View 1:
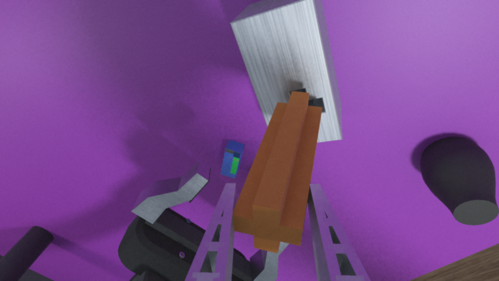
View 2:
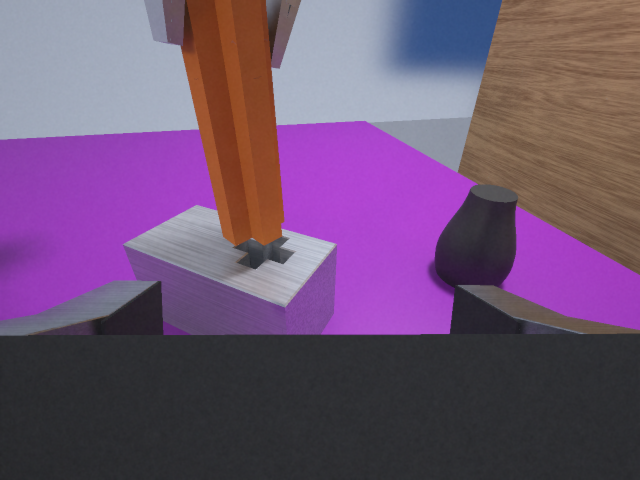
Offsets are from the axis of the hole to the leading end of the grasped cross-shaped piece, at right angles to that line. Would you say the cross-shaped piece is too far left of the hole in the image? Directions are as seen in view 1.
Yes
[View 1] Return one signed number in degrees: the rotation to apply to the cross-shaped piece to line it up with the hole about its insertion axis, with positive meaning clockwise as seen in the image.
-18
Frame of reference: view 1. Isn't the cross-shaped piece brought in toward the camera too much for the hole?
Yes
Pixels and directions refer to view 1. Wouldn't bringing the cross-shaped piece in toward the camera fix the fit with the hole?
No
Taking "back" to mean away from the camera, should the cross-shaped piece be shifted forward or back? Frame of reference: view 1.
back
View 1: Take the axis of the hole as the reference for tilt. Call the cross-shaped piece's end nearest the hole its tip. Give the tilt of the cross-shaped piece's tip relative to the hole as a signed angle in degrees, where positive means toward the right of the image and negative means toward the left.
+2°
